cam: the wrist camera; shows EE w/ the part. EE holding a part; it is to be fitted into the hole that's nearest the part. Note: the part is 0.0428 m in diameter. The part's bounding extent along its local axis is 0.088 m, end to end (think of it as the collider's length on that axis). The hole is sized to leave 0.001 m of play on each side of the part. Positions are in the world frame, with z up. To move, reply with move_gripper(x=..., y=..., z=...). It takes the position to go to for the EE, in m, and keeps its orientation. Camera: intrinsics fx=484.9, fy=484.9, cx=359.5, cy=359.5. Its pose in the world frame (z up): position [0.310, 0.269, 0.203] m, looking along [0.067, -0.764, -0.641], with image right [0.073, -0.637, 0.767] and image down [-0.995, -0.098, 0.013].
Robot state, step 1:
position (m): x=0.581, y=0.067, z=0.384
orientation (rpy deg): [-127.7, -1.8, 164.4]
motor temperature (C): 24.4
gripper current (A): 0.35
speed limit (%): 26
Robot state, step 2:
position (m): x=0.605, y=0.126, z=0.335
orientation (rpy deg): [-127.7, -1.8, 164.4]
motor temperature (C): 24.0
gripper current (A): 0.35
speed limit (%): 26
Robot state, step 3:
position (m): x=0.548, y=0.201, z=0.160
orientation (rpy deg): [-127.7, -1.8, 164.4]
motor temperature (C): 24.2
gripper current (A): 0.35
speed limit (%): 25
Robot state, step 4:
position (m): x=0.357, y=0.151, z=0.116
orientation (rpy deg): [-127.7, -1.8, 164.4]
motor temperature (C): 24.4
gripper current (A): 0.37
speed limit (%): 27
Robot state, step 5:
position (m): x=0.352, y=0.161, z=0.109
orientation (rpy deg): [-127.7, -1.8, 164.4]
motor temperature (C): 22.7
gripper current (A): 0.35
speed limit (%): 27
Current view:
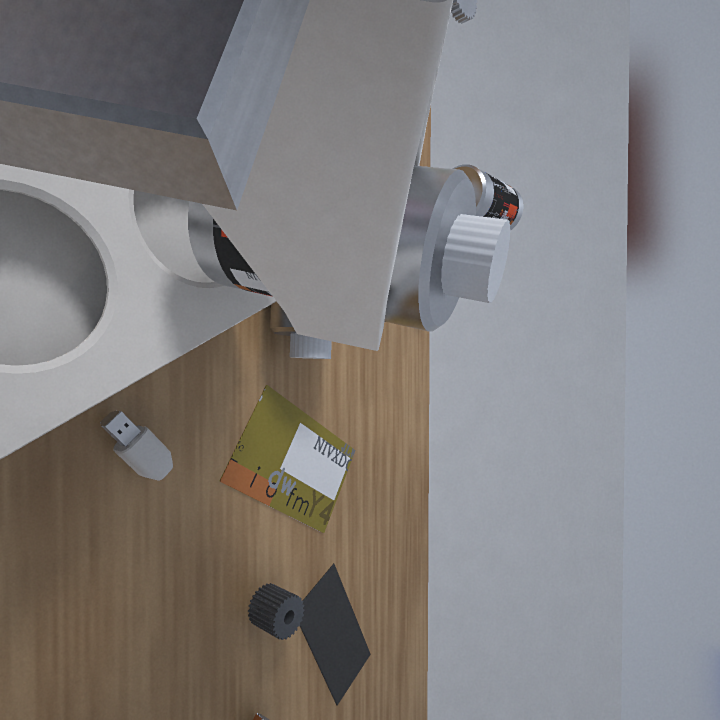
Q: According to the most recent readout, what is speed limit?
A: 27%
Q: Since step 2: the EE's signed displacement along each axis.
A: x=-0.253, y=0.035, z=-0.226
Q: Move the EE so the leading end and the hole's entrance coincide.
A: move_gripper(x=0.354, y=0.165, z=0.098)
